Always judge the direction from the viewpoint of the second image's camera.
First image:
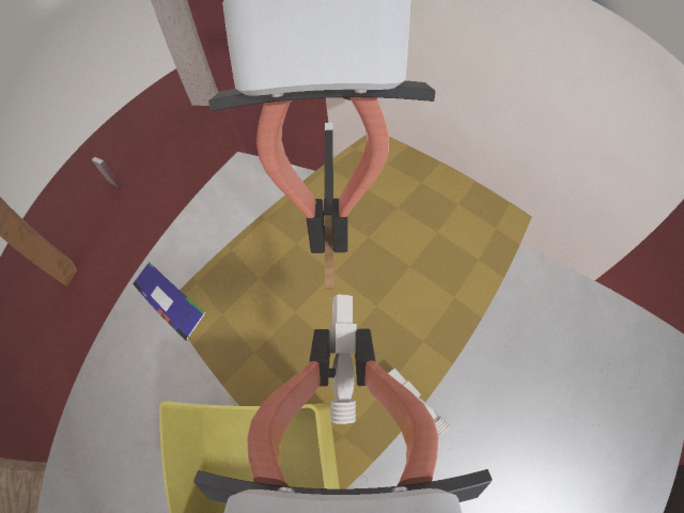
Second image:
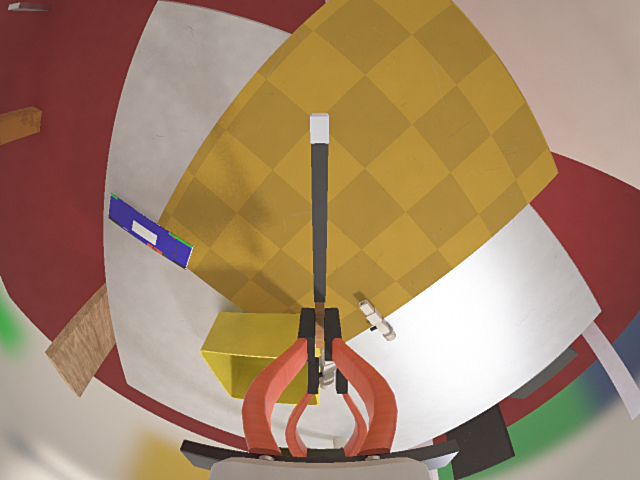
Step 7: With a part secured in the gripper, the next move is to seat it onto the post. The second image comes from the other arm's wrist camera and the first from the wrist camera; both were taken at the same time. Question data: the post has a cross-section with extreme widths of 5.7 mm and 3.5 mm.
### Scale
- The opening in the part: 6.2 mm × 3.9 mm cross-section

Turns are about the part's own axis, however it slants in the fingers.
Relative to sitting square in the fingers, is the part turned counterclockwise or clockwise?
counterclockwise
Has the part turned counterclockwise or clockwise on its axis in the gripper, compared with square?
counterclockwise
